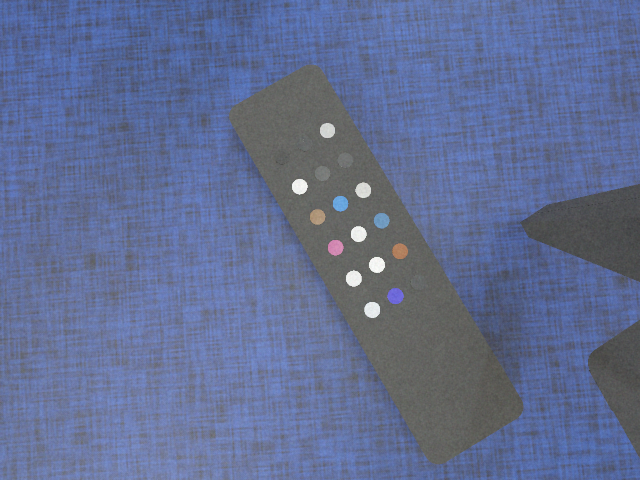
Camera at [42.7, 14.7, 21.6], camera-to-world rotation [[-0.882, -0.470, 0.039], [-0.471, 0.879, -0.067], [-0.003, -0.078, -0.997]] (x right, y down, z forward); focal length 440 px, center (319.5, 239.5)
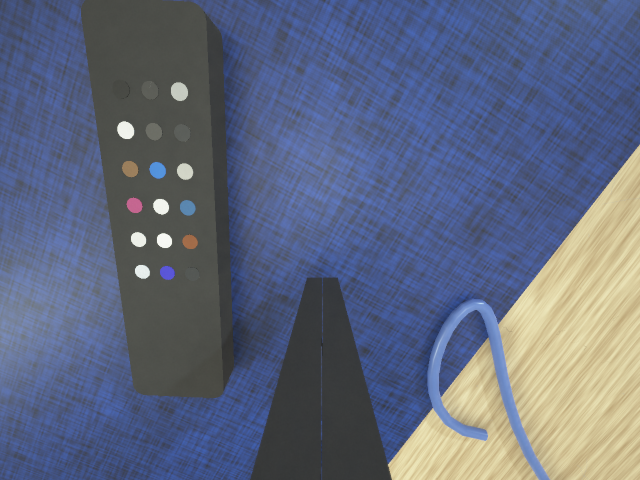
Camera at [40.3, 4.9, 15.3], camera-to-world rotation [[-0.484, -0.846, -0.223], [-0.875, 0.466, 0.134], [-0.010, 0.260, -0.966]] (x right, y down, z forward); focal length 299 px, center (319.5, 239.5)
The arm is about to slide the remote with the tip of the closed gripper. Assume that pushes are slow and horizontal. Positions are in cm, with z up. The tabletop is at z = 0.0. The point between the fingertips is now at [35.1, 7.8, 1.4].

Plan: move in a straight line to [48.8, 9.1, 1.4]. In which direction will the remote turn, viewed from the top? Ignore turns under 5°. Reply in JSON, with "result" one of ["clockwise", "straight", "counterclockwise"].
{"result": "counterclockwise"}

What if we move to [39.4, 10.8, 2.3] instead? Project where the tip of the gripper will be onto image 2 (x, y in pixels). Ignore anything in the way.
[218, 241]

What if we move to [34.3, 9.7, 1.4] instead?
[298, 311]

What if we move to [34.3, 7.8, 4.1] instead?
[331, 324]
